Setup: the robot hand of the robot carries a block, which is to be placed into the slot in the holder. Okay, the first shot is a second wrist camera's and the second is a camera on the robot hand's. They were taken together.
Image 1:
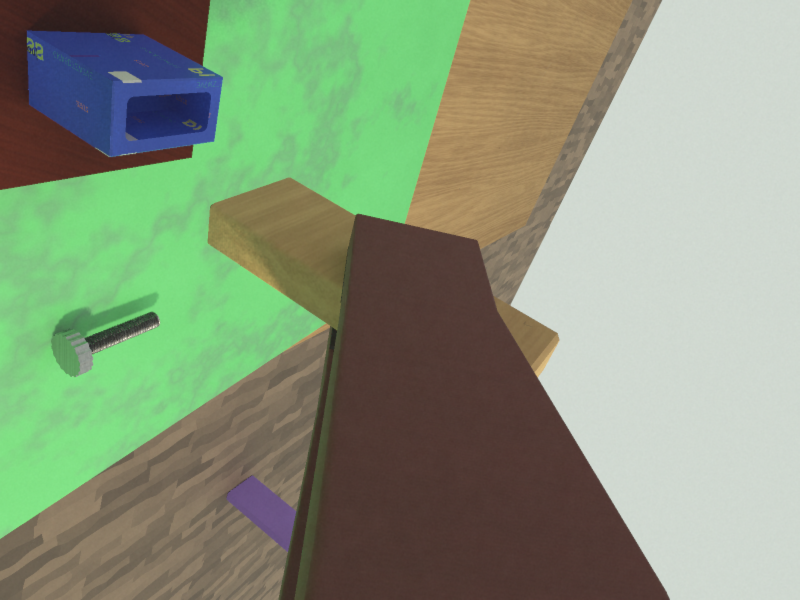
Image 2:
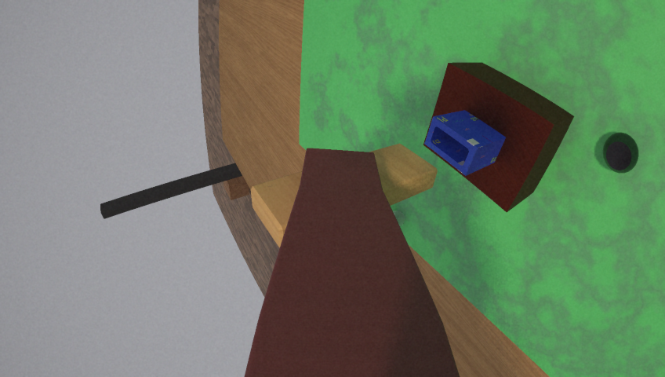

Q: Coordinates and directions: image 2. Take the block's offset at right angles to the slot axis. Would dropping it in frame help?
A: No
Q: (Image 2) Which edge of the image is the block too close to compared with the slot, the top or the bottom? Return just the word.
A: bottom
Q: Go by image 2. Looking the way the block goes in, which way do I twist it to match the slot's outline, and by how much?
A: Clockwise, 5°
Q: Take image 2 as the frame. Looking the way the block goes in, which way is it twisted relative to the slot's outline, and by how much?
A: Counterclockwise, 5°
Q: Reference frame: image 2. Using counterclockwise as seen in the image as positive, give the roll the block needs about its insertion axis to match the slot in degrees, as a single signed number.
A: -5
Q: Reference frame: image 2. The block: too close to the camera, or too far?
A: Too close
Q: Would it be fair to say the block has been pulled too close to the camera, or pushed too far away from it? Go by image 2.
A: pulled
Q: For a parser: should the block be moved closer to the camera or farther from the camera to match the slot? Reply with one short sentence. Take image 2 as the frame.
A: It should be moved farther from the camera.
